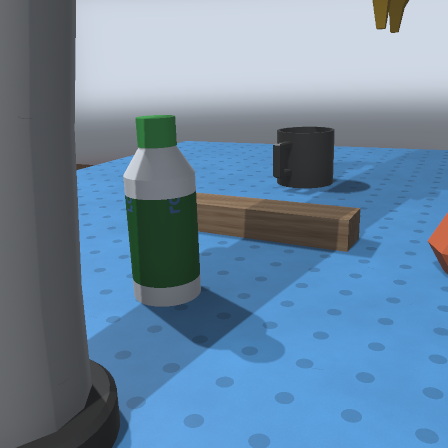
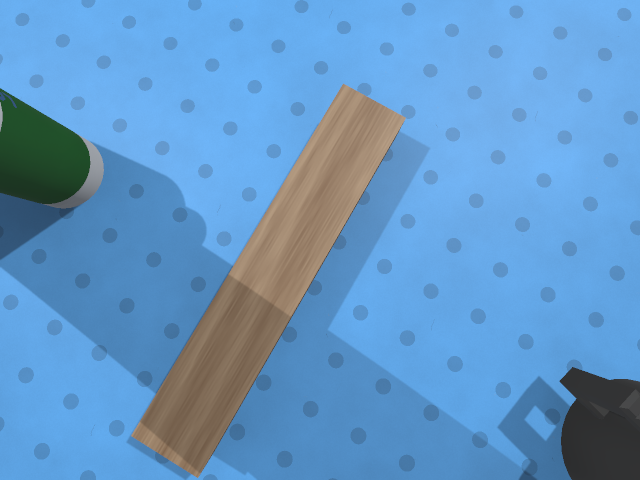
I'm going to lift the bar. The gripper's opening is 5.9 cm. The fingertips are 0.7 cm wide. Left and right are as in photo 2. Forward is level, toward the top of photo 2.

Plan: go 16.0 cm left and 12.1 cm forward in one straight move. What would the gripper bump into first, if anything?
Nothing
